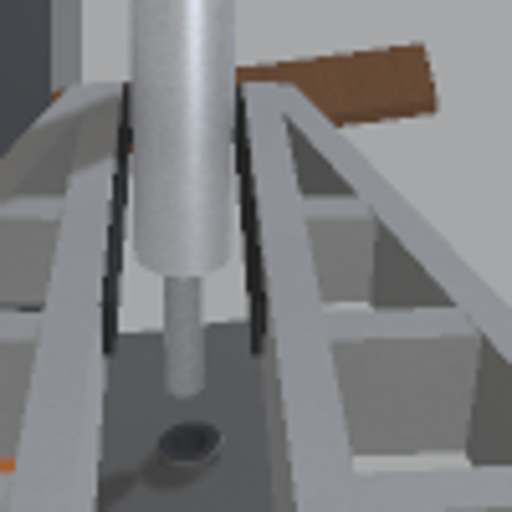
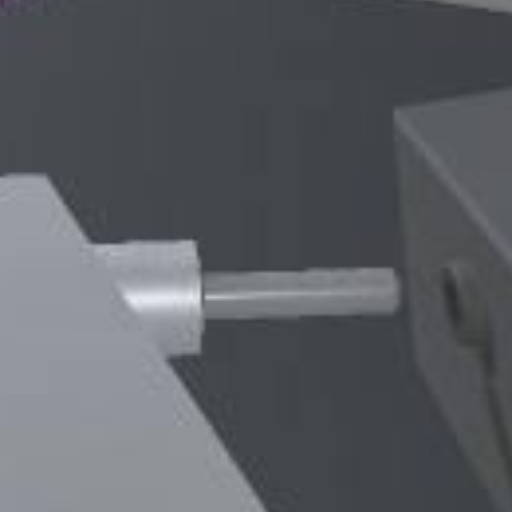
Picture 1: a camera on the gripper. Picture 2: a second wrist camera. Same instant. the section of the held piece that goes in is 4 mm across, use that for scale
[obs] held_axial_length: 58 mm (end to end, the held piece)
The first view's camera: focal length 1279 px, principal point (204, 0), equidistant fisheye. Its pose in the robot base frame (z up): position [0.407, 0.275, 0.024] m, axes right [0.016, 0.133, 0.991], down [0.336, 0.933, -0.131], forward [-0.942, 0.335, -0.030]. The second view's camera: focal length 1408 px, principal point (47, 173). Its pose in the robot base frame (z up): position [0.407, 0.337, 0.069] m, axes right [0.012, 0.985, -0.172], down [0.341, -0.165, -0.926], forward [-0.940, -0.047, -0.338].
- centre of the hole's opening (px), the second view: (453, 305)
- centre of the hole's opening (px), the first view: (189, 441)
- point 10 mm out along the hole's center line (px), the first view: (175, 369)
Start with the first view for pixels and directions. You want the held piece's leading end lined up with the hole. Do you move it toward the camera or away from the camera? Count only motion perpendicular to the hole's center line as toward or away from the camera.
toward
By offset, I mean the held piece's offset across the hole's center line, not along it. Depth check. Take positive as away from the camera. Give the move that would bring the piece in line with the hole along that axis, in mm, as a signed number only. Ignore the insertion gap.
-5
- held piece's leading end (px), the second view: (397, 289)
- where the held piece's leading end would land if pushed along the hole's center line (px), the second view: (438, 283)
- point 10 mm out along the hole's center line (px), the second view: (337, 323)
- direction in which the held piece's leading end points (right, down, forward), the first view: [-0.01, 0.94, 0.34]
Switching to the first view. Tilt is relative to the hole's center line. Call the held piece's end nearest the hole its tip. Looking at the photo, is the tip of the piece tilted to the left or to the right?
To the left.
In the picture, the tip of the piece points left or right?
left
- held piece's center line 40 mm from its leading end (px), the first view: (182, 55)
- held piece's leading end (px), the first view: (183, 389)
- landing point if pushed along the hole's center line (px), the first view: (188, 415)
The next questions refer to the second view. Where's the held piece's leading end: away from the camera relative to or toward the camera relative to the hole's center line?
away
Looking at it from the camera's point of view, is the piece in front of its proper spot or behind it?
behind
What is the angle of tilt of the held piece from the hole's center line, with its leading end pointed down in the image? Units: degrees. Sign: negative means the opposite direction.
7
